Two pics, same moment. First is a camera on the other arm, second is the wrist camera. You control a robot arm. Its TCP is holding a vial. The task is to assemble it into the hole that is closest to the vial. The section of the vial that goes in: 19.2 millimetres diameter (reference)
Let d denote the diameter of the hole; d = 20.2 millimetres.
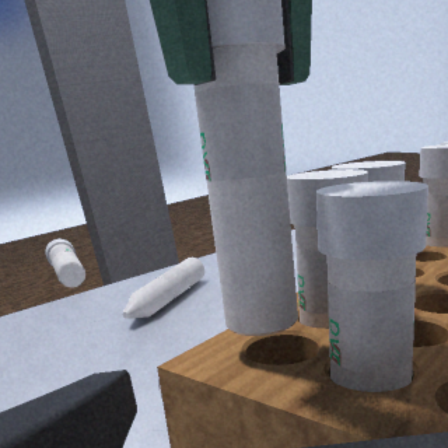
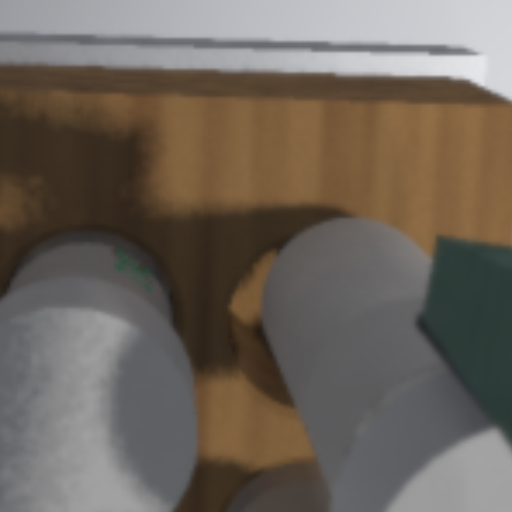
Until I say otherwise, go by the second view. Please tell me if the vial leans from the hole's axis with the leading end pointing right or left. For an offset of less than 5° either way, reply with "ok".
ok
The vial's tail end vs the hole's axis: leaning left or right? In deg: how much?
2° right
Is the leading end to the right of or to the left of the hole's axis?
right
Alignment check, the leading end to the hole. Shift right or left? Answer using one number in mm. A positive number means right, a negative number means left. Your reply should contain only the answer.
-2.4
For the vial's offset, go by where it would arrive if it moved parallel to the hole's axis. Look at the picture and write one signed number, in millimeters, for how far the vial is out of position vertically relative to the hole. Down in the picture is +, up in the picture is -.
-4.8 mm
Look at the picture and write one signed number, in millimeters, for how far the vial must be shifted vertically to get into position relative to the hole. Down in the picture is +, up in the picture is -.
+4.8 mm
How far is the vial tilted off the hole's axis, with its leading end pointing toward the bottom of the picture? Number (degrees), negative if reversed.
0
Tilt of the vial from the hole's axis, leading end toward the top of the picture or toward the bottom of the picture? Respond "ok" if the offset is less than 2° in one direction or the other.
ok
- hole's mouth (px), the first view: x=281, y=346
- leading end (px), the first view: x=262, y=323
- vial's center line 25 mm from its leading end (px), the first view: x=252, y=229
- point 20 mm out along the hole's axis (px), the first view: x=277, y=276
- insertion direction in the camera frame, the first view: [0.08, 0.94, 0.34]
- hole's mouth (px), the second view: x=317, y=327
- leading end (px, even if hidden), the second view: x=348, y=303
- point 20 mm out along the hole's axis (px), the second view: x=337, y=376
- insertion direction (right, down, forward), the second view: [0.04, -0.14, 0.99]
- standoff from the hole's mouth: 8.1 mm
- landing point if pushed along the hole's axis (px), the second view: x=340, y=286
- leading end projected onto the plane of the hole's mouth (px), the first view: x=264, y=351
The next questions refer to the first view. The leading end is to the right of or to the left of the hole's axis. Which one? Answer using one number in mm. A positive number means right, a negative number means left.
-4.8
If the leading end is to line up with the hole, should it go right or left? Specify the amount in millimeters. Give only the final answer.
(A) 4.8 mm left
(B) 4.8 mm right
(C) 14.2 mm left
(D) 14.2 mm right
B
